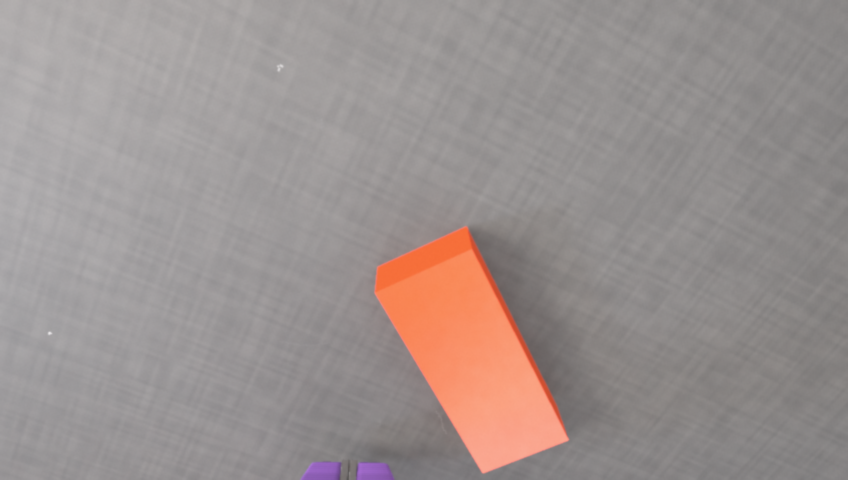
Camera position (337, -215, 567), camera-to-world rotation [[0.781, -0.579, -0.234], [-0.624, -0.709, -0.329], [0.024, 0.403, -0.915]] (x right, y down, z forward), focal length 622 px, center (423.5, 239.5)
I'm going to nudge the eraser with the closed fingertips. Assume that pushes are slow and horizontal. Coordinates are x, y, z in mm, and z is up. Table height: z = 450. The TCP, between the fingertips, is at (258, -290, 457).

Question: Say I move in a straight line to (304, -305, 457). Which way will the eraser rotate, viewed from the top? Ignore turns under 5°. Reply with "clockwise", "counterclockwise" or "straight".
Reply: counterclockwise

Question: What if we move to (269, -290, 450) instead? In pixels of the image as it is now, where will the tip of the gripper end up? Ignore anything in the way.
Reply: (386, 432)

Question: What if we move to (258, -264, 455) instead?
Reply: (273, 399)
